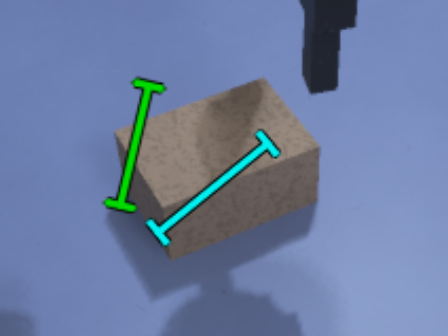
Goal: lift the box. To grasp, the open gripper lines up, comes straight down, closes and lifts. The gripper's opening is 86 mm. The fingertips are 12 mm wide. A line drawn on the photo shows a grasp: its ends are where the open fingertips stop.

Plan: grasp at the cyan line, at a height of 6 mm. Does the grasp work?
No.
